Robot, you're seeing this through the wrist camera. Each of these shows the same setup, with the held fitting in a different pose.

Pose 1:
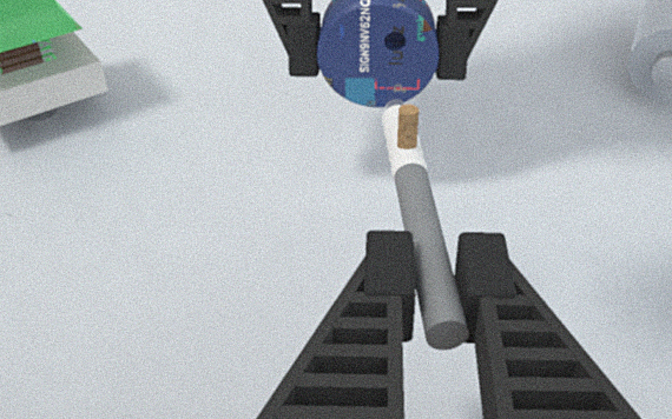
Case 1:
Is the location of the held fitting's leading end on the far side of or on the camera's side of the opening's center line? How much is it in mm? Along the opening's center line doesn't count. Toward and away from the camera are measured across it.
Far side, 3.0 mm
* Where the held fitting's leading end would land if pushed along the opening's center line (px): (394,51)

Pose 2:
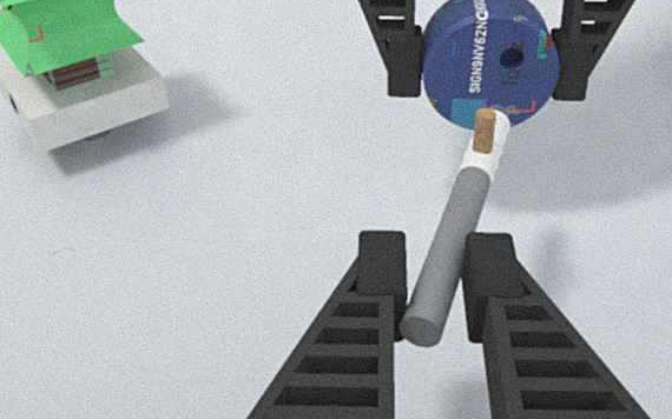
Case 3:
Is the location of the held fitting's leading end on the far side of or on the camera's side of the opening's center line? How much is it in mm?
Far side, 8.6 mm
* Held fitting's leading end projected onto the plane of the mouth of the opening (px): (493,95)

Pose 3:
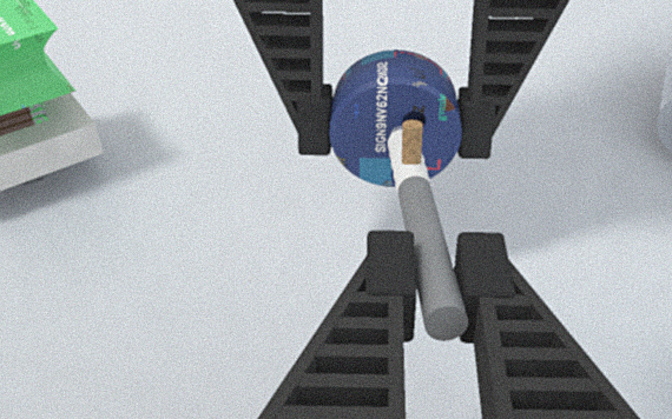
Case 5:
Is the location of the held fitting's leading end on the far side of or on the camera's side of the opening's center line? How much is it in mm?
Far side, 1.7 mm
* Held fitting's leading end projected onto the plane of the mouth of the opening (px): (400,127)

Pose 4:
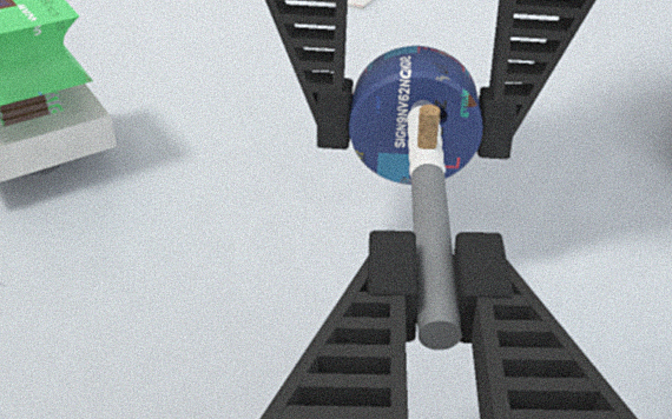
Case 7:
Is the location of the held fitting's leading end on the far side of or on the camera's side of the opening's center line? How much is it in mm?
Camera's side, 3.8 mm
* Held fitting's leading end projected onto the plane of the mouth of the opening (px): (422,104)

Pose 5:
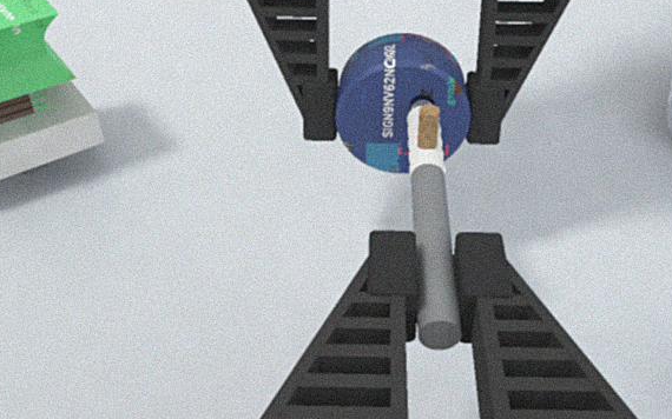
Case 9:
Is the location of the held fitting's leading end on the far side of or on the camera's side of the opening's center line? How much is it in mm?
0.0 mm
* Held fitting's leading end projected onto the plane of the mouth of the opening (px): (422,105)

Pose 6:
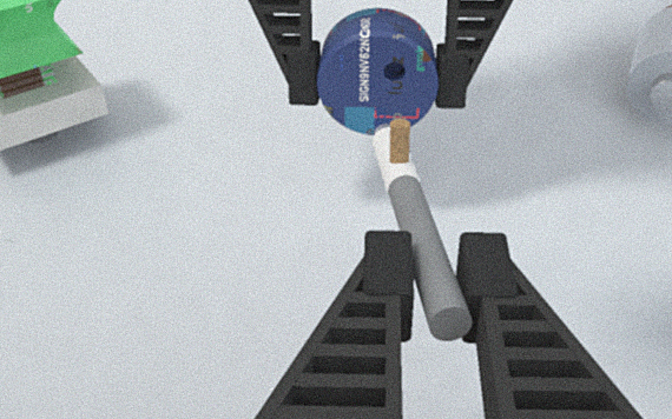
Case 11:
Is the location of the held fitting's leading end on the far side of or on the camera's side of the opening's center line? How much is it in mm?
Far side, 2.6 mm
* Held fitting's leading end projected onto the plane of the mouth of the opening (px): (385,80)

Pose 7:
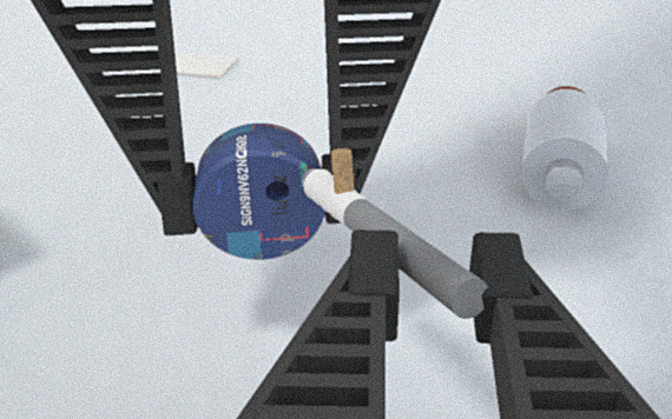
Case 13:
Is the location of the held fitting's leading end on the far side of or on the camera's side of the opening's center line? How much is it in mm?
Camera's side, 5.1 mm
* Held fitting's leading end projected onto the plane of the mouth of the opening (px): (309,170)

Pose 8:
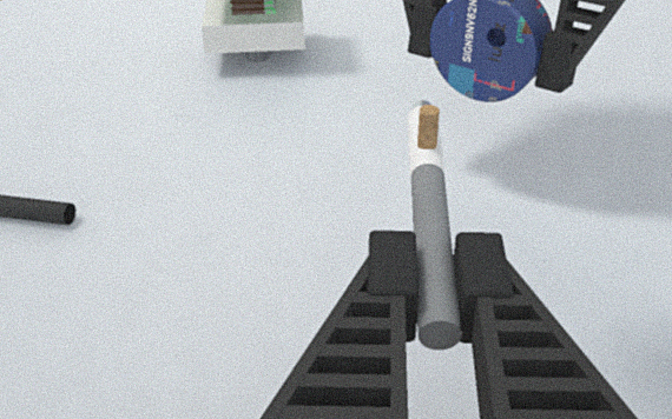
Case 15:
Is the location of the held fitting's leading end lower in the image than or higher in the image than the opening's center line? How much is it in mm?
Lower, 3.1 mm
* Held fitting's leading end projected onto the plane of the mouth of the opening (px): (494,48)
